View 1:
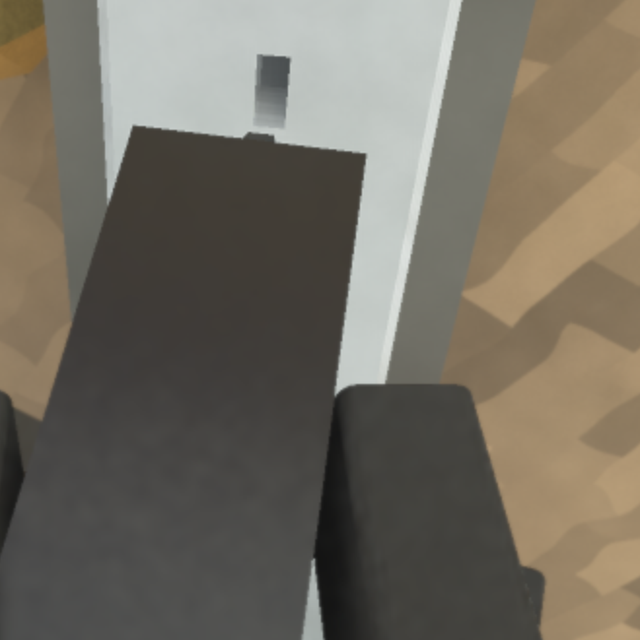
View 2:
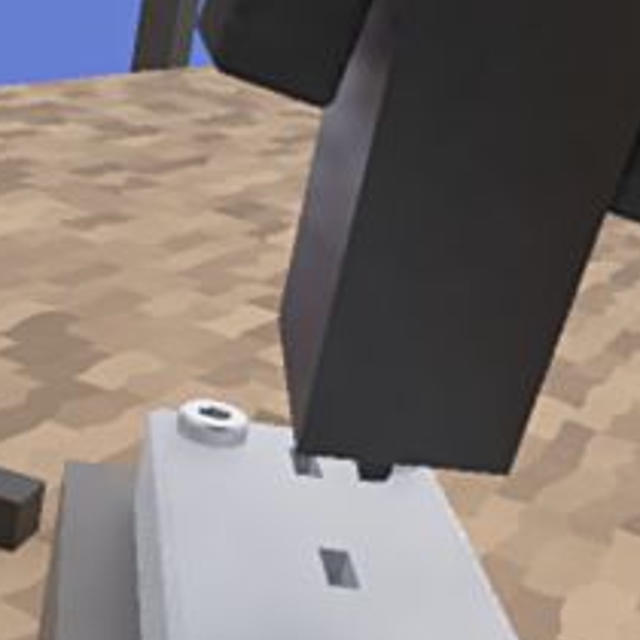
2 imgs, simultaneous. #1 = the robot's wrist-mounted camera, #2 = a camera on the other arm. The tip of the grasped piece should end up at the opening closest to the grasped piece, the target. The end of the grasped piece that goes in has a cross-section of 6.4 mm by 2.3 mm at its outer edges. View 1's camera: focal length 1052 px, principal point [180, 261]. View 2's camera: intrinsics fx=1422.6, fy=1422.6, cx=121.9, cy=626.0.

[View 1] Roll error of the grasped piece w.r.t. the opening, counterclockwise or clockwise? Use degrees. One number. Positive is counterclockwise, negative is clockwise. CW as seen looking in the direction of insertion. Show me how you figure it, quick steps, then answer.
Across its leading end, its midline runs from [247, 155] to [273, 159]
Matched to the opening, that would run from [247, 155] to [273, 159]
So it's rolled about 0°
Final answer: 0
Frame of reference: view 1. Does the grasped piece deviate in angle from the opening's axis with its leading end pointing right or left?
Right
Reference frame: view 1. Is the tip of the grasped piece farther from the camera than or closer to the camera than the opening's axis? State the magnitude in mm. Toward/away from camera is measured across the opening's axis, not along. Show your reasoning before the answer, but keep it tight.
View 1: leading end at [260, 157], opening at [271, 92]
View 2: leading end at [367, 461], opening at [338, 568]
Let g be the gap along the axis, d the offset away from view 1's camera, and s the offset to the right in view 1
s ≈ 0.0 mm
In view 1 it looks 4.8 mm out along the axis: 0.53 g + 0.85 d = 4.8
In view 2 it looks 8.4 mm out along the axis: 0.91 g - 0.42 d + 0.08 s = 8.4
Solving: g = 9.2 mm, d = -0.1 mm
Final answer: Closer, 0.1 mm
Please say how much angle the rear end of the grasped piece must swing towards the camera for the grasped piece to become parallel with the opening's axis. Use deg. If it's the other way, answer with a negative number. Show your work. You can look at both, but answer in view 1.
If it were straight, the grasped piece would be seen about 36° from end-on
It's seen about 49° from end-on
Its rear end leans 49 - 36 = 13° farther from the camera, so its leading end points closer to the camera
Final answer: 13
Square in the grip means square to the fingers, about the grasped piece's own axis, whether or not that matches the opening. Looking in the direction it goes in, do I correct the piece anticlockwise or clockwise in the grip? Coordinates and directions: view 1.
clockwise
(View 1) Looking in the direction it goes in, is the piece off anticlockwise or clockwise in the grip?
anticlockwise
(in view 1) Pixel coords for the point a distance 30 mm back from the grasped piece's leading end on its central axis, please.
[179, 546]
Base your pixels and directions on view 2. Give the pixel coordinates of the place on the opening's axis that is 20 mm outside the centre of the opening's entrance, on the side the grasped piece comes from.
[404, 326]
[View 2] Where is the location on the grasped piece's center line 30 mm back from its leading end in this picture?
[477, 73]
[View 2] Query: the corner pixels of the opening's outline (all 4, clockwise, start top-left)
[317, 546], [348, 551], [361, 590], [328, 585]
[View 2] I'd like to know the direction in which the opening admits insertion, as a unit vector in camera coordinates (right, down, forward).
[-0.16, 0.86, 0.49]
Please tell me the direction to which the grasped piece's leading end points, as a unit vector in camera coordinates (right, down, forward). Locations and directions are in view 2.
[-0.11, 0.72, 0.68]
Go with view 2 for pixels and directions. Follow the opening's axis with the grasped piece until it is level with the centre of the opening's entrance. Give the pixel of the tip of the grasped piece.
[338, 567]
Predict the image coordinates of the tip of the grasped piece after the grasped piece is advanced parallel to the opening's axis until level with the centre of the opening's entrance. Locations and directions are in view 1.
[271, 91]
